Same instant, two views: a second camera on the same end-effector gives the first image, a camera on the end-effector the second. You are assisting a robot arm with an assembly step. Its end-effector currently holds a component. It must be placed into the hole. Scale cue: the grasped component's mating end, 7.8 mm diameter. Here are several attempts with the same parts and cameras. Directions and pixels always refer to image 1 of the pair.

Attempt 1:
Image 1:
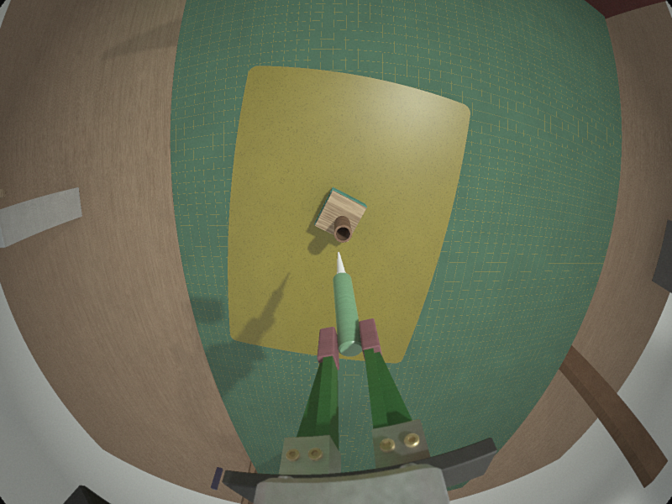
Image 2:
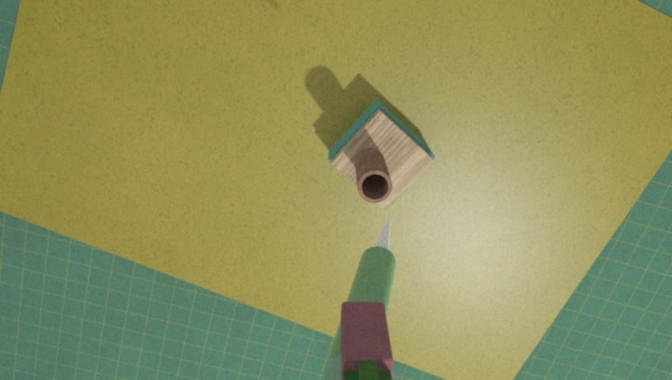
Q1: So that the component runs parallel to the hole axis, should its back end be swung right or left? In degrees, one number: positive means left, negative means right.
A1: 3
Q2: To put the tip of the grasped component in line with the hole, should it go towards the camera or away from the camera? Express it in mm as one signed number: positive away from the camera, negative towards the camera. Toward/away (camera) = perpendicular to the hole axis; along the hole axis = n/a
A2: 1

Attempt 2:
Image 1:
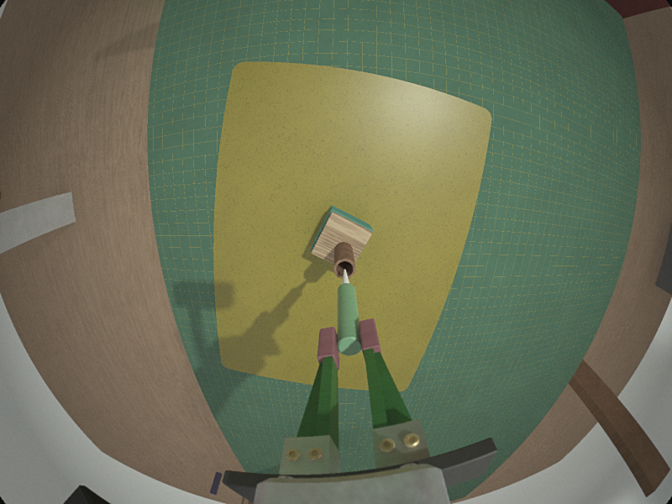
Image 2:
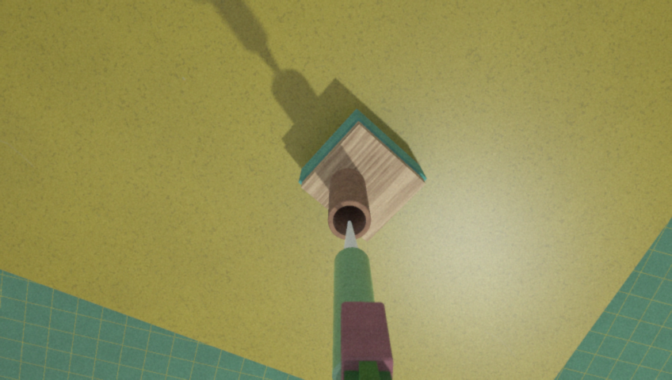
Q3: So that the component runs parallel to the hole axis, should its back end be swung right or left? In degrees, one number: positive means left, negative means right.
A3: 0
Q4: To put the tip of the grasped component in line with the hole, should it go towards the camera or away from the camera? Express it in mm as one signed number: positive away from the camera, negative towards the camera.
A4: 0
